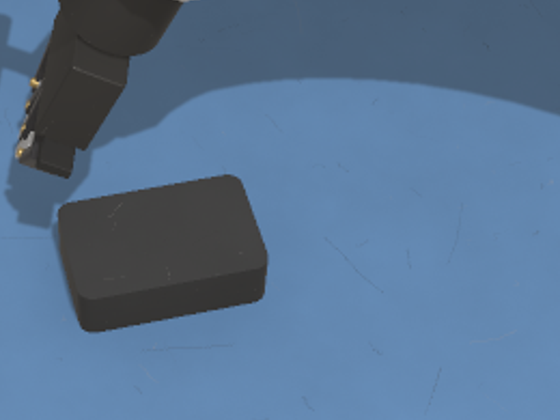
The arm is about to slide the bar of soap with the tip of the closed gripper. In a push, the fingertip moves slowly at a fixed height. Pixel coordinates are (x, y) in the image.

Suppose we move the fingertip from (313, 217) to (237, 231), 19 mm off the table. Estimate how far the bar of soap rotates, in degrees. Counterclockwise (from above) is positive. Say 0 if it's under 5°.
0
